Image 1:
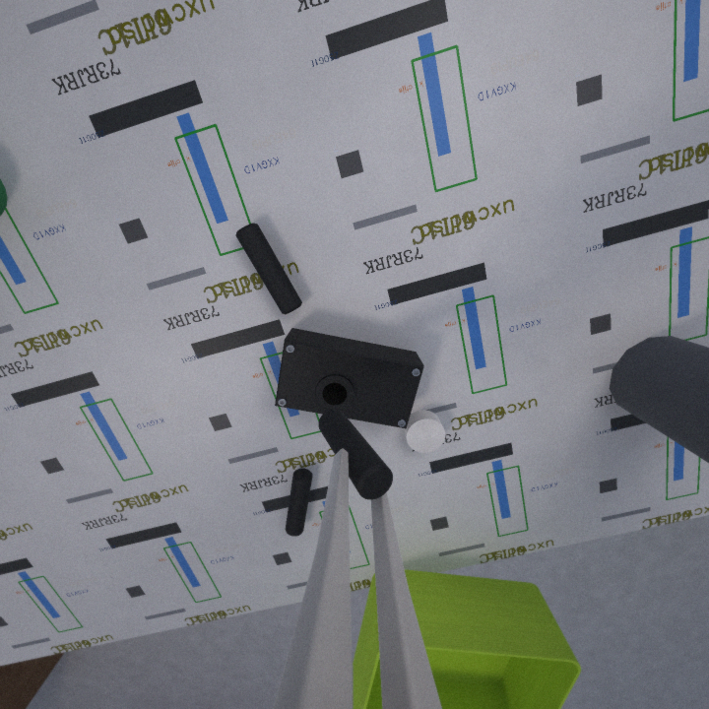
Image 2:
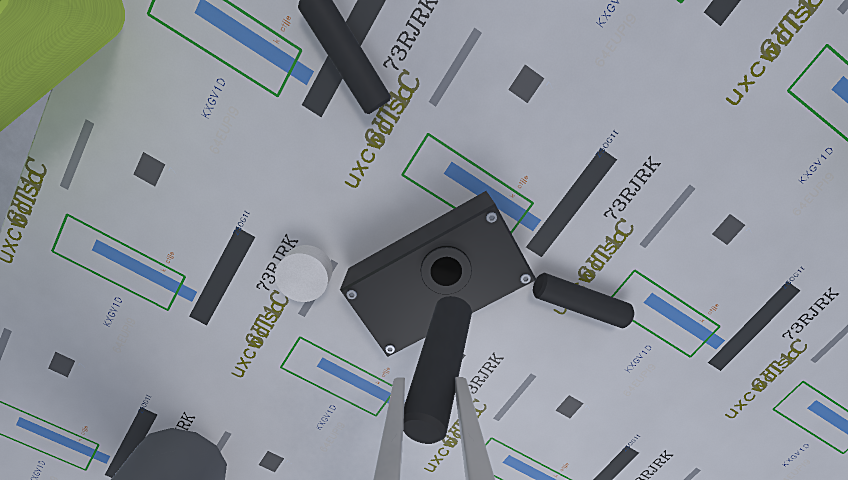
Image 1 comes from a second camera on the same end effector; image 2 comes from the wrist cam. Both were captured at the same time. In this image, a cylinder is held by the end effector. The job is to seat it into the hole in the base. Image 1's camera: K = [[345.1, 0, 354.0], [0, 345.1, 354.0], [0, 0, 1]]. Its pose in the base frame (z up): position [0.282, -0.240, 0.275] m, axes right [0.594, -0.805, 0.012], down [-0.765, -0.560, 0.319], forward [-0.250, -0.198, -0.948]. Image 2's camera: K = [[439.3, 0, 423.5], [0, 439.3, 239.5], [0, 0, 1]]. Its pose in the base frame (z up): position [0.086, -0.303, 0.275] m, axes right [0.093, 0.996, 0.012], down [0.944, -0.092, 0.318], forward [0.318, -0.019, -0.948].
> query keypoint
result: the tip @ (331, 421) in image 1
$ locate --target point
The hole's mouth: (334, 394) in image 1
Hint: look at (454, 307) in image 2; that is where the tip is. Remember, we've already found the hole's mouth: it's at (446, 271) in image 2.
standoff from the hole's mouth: 44 mm
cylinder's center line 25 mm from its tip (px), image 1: (345, 440)
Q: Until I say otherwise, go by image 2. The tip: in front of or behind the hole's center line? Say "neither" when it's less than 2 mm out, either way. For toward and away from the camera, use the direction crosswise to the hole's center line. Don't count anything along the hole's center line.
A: neither
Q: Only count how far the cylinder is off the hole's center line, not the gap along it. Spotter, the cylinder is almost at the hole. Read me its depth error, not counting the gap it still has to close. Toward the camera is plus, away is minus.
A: -1 mm
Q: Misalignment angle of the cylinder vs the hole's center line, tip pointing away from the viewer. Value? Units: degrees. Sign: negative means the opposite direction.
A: -13.6
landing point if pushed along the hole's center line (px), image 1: (334, 392)
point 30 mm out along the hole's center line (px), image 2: (449, 293)
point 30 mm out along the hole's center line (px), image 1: (332, 413)
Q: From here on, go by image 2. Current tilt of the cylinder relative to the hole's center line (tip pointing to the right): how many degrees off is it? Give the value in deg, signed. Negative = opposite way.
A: 16.5
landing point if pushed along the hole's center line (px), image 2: (448, 273)
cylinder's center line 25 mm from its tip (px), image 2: (444, 345)
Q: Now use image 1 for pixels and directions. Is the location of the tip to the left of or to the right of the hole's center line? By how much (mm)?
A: 0 mm
